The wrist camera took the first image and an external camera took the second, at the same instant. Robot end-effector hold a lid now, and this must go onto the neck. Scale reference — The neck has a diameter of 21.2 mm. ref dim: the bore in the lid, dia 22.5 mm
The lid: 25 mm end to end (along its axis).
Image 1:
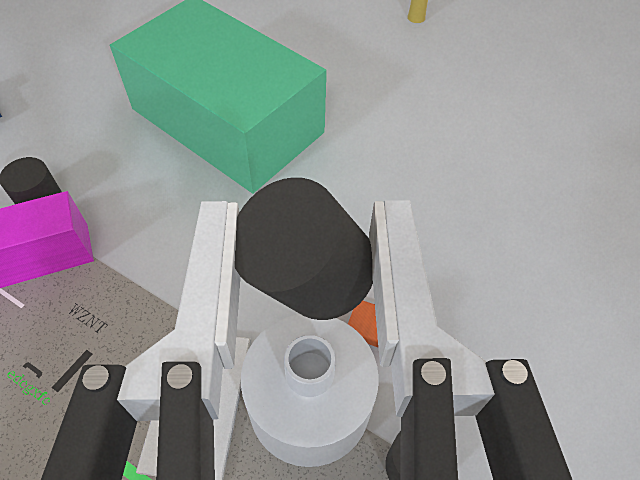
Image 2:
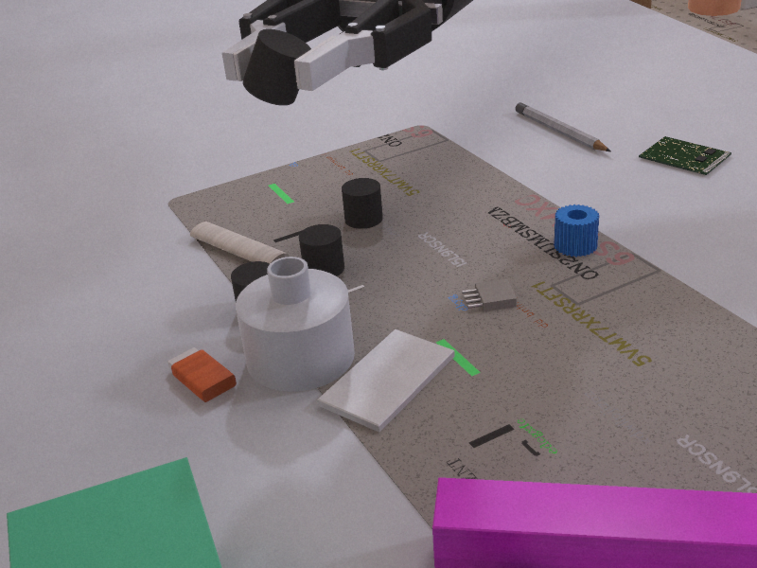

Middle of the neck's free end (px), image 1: (309, 358)
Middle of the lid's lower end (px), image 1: (327, 269)
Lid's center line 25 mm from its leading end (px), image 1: (283, 232)
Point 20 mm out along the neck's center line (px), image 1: (309, 338)
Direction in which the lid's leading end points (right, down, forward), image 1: [0.39, 0.36, 0.85]
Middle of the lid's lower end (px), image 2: (269, 90)
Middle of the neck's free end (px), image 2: (287, 267)
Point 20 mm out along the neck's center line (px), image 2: (282, 233)
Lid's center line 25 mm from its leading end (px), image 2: (285, 43)
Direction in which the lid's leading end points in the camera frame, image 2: [-0.37, 0.75, 0.55]
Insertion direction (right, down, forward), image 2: [0.07, 0.83, 0.55]
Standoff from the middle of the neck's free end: 91.4 mm
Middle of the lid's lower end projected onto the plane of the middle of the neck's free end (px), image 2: (292, 254)
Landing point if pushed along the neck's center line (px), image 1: (320, 387)
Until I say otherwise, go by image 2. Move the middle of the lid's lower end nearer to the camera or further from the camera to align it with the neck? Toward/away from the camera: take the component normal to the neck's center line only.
Nearer
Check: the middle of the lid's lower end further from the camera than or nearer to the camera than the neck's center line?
Further
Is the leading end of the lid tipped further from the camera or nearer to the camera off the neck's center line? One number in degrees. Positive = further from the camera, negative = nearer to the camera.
7
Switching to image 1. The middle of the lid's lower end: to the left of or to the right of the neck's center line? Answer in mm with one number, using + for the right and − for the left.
4.7
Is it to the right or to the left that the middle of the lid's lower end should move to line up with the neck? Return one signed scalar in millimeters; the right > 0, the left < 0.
-4.7
